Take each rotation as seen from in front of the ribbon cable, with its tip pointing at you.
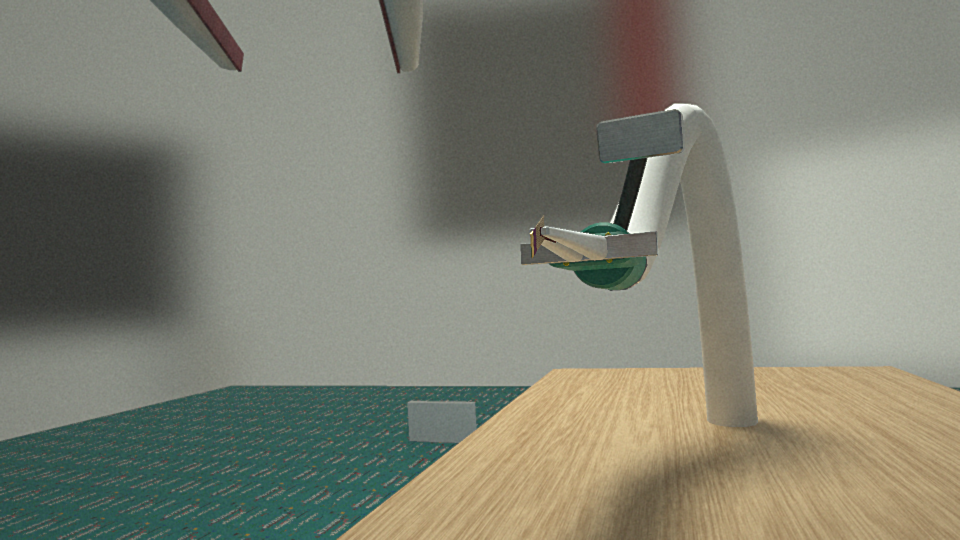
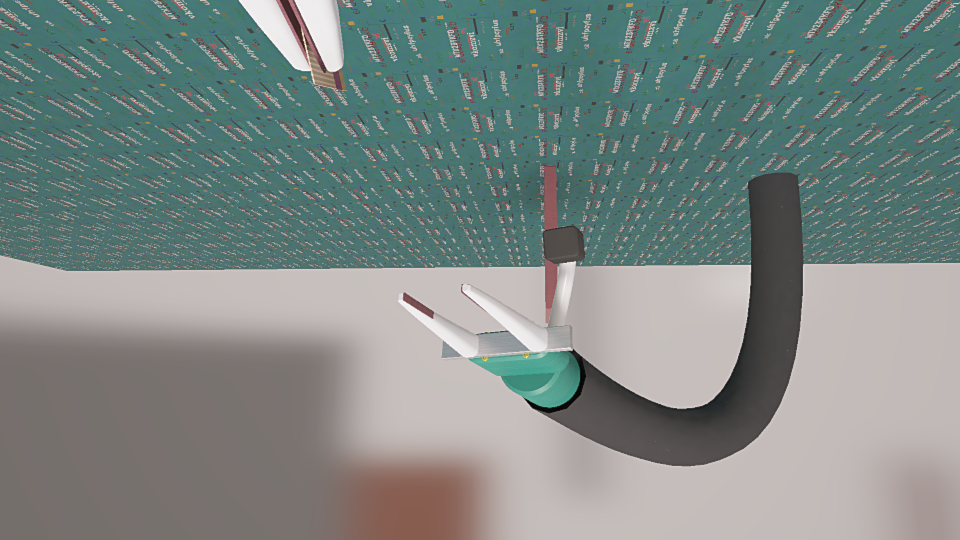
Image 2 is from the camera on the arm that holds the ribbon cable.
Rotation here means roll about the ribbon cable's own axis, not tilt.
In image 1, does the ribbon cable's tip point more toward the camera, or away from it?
toward

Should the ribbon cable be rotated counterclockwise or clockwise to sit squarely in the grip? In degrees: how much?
counterclockwise, 10°
